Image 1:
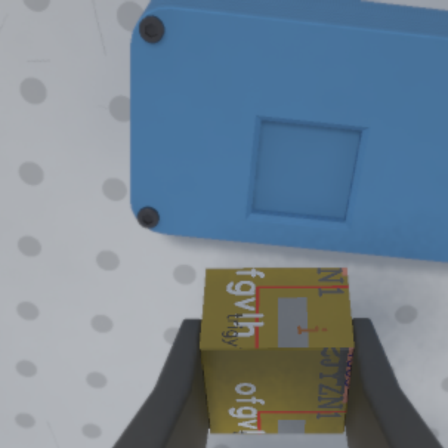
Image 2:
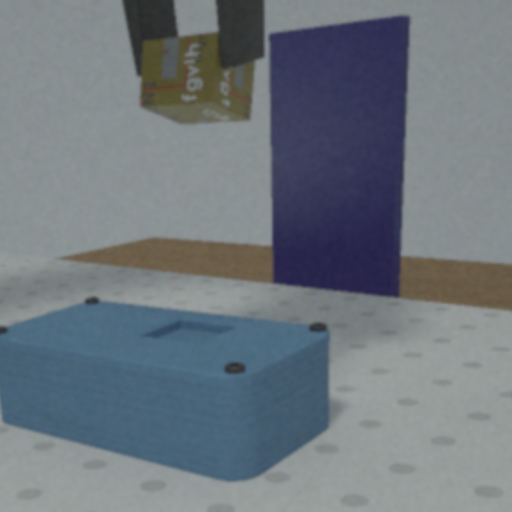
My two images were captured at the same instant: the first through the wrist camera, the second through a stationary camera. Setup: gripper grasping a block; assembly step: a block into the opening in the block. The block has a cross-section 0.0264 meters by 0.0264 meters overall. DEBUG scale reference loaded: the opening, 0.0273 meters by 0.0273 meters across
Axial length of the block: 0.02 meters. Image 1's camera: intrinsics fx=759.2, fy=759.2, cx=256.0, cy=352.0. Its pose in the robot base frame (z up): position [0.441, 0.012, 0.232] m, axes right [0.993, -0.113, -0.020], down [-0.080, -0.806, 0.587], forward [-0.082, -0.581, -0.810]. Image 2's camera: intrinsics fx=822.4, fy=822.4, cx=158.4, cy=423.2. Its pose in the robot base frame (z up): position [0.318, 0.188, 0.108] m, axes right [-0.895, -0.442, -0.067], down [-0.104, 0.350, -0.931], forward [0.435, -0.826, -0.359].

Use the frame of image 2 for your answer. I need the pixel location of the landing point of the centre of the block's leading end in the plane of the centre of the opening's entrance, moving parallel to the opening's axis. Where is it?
(206, 330)
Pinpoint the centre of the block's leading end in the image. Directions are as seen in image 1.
(276, 314)
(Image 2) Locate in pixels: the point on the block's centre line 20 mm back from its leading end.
(200, 48)
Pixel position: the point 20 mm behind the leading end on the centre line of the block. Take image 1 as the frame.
(276, 394)
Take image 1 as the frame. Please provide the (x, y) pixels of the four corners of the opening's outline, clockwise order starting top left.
(261, 122), (362, 133), (345, 225), (251, 215)
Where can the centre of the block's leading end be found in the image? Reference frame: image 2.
(195, 114)
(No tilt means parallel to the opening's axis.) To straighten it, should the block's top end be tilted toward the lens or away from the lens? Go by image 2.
Toward the lens, 13 degrees.
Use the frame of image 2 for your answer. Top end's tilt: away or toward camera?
away
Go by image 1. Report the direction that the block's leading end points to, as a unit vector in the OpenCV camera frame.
[0.01, -0.77, 0.64]
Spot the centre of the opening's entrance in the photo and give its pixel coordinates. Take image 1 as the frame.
(305, 175)
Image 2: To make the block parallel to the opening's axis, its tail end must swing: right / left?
left
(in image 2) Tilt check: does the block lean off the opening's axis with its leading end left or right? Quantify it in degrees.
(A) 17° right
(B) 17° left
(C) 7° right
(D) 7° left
D
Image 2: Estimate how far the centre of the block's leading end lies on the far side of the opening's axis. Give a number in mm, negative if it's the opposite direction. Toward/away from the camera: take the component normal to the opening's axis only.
-4.9
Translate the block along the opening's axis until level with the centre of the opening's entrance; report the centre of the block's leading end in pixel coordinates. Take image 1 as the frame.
(276, 172)
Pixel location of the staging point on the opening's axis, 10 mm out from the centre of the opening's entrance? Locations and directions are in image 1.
(306, 190)
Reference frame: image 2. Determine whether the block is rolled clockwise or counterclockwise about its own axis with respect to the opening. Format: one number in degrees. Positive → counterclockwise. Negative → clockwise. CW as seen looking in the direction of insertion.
7
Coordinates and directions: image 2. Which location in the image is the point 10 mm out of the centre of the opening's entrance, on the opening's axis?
(186, 301)
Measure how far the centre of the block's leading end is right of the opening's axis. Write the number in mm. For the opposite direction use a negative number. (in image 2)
6.5
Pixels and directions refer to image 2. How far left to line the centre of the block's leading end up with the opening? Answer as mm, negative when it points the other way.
6.5
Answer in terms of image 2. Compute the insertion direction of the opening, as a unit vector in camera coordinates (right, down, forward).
[0.07, 0.93, 0.36]
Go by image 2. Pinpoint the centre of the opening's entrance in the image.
(187, 328)
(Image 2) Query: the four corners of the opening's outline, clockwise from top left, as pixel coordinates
(134, 333), (180, 316), (240, 323), (195, 342)
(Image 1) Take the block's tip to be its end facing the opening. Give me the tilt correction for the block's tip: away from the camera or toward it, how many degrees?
Away from the camera, 15°
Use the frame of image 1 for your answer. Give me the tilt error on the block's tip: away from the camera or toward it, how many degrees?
Toward the camera, 15°
